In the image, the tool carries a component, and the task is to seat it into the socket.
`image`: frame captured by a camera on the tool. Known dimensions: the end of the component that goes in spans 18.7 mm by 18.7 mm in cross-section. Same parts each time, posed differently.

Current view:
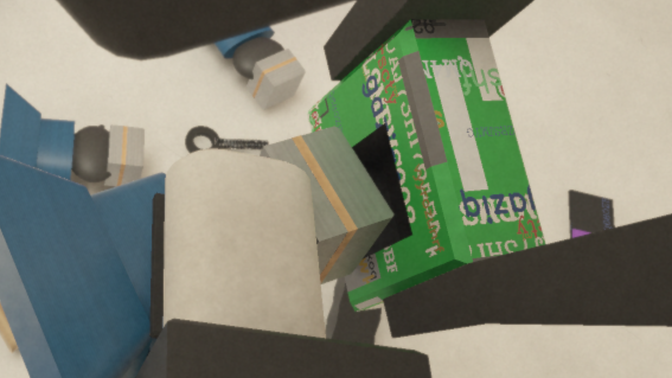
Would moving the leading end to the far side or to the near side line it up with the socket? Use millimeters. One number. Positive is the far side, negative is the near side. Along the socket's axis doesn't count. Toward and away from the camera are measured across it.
-2

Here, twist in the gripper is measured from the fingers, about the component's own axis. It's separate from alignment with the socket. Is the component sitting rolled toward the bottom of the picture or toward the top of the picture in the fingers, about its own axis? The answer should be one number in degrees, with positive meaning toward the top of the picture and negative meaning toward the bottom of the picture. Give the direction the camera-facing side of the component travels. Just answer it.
0

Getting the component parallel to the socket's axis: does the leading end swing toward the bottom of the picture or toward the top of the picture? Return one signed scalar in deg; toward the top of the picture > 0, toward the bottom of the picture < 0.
-11

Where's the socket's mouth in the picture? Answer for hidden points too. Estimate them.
x=367, y=197

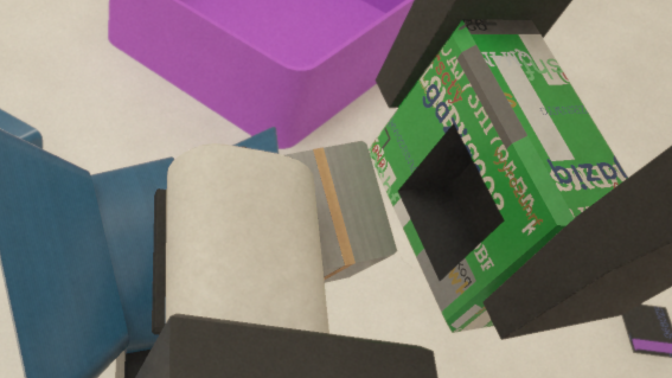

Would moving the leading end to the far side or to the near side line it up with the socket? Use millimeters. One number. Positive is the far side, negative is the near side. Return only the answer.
-6

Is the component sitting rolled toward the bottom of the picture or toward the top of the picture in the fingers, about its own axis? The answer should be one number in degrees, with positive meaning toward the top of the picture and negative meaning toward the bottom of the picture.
-17

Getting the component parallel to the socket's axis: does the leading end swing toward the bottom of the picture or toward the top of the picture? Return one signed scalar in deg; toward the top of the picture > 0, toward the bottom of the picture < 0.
-6

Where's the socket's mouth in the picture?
x=446, y=204

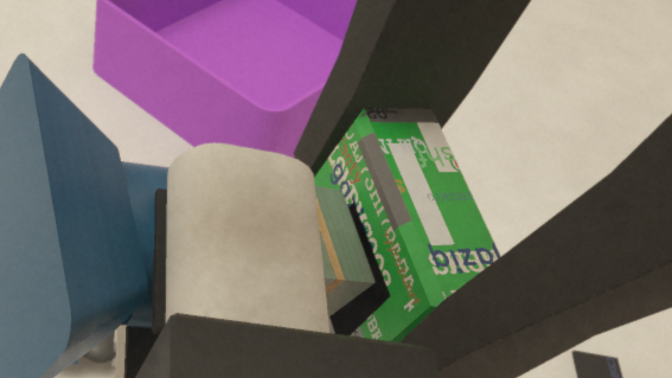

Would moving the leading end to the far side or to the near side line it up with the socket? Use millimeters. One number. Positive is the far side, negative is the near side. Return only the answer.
-1

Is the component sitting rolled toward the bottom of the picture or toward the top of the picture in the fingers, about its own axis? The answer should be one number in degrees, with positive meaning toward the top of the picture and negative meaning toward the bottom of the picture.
0

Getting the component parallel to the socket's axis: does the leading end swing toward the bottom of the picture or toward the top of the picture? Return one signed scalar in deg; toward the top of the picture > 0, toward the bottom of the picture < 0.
8

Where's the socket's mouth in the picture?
x=346, y=275

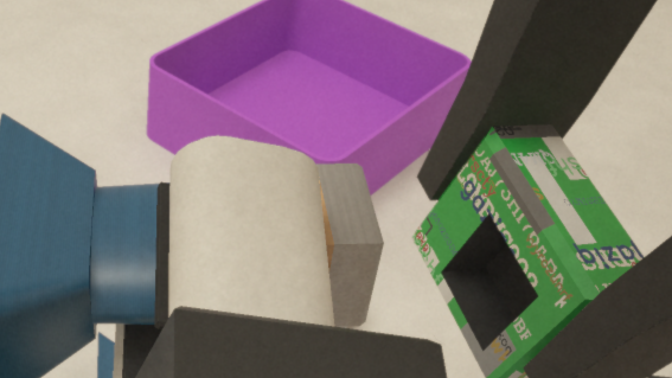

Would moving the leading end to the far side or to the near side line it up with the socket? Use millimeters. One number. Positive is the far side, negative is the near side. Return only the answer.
12

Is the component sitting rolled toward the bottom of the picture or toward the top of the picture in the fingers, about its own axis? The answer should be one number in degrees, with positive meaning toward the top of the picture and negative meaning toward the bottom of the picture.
13

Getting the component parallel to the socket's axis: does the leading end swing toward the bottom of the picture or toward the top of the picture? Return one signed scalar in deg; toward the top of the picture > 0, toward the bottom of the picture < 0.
4

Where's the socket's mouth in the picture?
x=486, y=283

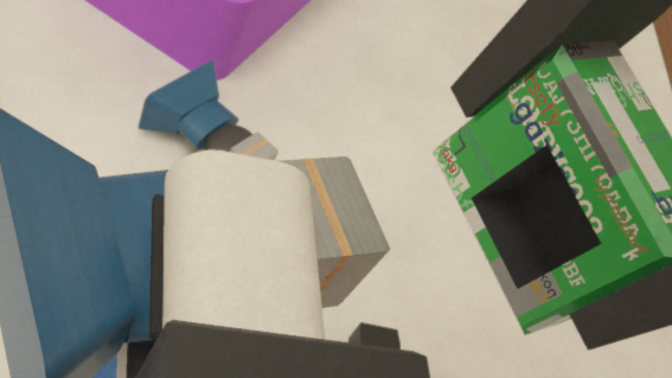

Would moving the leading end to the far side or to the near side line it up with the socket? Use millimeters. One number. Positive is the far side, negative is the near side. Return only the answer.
-15

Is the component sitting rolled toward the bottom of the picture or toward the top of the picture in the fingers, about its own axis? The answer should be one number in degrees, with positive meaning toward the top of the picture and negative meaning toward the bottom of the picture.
0

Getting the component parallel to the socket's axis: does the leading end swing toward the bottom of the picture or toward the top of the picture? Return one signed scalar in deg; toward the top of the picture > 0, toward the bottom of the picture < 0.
5

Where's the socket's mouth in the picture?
x=531, y=219

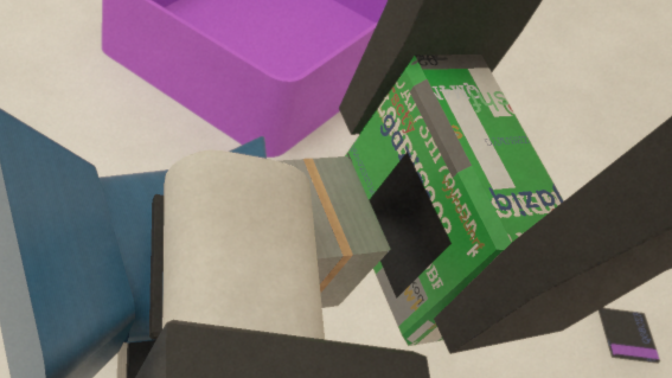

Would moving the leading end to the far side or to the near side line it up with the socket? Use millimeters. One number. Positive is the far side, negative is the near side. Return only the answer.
0

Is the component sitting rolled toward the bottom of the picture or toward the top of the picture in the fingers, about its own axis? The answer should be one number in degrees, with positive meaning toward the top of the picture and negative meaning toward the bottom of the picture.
0

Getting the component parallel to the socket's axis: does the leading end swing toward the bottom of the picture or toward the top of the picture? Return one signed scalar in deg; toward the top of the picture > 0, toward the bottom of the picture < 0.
0

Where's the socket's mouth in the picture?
x=401, y=226
